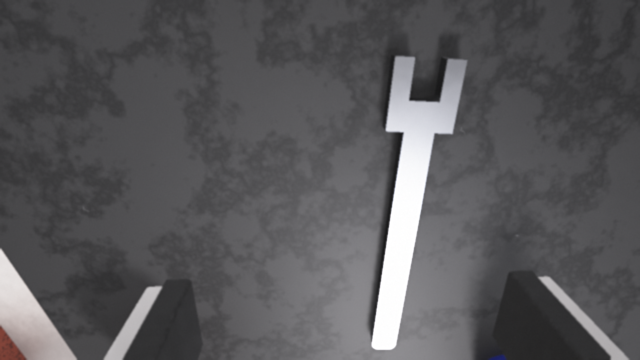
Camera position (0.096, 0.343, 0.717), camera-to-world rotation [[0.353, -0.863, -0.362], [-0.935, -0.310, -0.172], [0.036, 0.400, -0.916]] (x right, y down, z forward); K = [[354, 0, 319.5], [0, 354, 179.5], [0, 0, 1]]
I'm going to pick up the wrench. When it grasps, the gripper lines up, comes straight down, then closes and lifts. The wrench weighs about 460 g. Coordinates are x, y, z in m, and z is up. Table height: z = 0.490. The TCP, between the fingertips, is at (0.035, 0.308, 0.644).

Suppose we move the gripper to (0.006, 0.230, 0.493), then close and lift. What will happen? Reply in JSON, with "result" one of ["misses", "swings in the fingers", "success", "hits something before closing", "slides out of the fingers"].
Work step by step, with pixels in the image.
Open fingertips: (355, 212) and (466, 210)
Their height above the table: 0.003 m
Way in: clear.
The fingers overlap it by 0.009 m from their tips.
Width at the pads: 0.019 m
Once gripped, the pads press on it head-on.
Weight: about 460 g
Center of mass: (403, 212), 0.001 m horizontally from the middle of where it's gripped
The pads can hold that.
Answer: {"result": "success"}

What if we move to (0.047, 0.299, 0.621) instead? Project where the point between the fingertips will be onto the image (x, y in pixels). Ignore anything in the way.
(384, 235)

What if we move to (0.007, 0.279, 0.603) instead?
(379, 303)

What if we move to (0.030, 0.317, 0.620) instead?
(313, 260)

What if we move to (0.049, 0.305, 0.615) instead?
(366, 214)
